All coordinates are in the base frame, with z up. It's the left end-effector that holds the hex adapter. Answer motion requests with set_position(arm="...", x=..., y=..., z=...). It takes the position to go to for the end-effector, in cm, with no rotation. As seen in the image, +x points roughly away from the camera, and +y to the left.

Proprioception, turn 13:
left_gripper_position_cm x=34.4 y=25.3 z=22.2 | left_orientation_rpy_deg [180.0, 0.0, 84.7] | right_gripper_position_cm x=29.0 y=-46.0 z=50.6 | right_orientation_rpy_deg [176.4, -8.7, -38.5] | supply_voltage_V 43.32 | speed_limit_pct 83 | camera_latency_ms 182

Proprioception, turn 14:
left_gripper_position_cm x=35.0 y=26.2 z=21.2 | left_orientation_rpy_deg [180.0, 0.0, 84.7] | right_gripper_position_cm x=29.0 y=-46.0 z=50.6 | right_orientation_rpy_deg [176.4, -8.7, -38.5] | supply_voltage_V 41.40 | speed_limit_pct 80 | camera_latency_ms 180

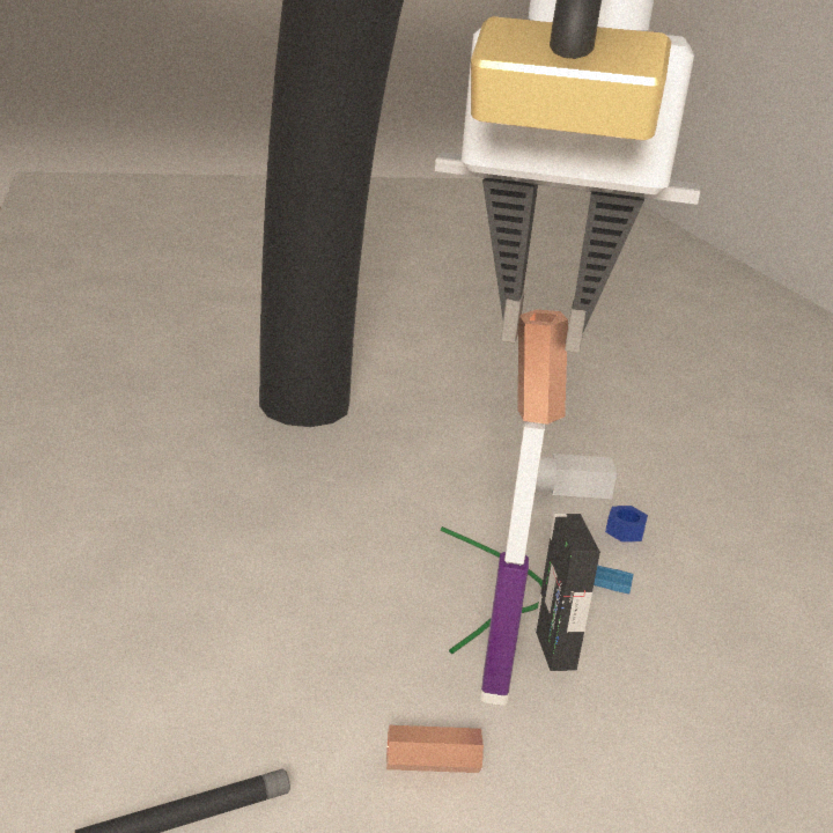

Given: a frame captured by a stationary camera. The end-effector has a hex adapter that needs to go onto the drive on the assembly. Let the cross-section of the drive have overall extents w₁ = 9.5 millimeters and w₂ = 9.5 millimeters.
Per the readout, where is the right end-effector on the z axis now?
50.6
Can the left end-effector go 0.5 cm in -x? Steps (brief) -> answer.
Now at x=35.0 y=26.2 z=21.2
Move by x=-0.5 y=0.0 z=0.0
x: 35.0 - 0.5 = 34.5
y: 26.2 + 0.0 = 26.2
z: 21.2 + 0.0 = 21.2
Answer: set_position(arm="left", x=34.5, y=26.2, z=21.2)
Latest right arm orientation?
[176.4, -8.7, -38.5]
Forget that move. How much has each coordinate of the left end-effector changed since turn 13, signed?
x=0.6 y=0.9 z=-1.0
